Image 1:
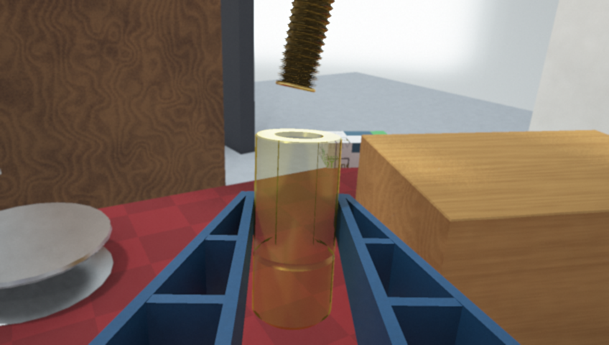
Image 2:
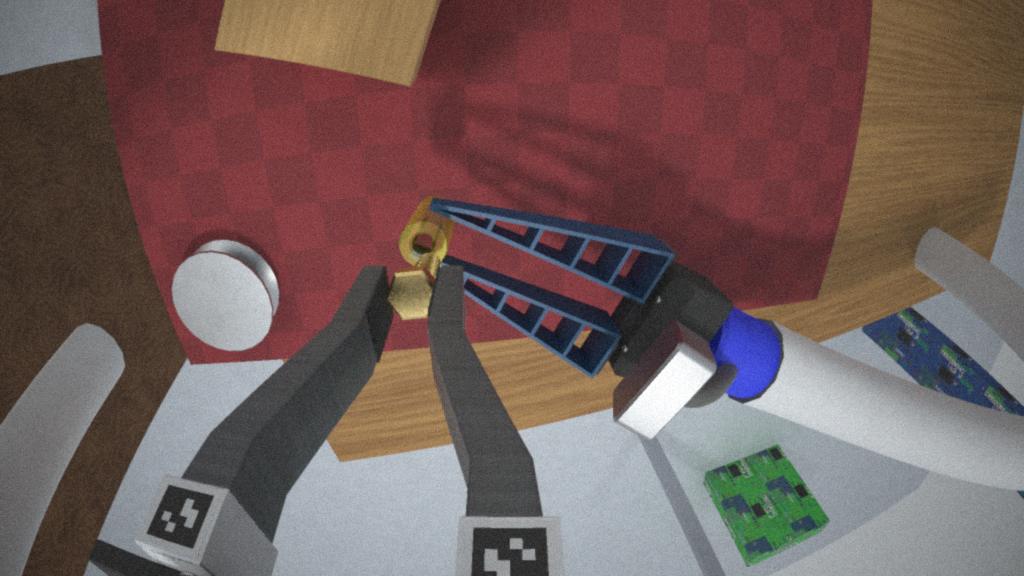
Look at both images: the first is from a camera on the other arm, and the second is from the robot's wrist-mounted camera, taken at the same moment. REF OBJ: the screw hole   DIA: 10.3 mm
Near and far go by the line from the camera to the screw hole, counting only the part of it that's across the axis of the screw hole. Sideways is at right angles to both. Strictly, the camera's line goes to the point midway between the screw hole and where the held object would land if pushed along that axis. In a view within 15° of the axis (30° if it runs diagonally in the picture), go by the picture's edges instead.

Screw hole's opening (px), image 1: (298, 134)
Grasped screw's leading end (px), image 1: (295, 88)
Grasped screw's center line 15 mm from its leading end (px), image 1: (308, 23)
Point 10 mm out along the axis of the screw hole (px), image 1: (300, 94)
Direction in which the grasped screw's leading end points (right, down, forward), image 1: [-0.21, 0.96, 0.16]
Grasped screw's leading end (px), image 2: (429, 263)
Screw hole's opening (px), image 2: (423, 245)
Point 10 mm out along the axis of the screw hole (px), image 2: (419, 253)
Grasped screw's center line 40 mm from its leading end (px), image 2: (415, 288)
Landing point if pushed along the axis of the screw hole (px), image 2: (433, 253)
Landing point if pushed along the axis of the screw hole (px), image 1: (293, 138)
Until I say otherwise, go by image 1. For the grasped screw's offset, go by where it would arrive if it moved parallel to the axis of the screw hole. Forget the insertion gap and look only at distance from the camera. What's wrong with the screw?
Too close to the camera.
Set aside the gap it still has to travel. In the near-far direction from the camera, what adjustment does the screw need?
Move it farther from the camera.
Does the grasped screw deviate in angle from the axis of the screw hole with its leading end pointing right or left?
Left
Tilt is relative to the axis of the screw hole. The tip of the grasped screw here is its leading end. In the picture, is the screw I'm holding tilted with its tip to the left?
Yes
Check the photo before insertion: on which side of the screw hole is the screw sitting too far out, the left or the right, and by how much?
The left, 1.4 mm
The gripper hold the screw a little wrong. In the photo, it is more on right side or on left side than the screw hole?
Left side
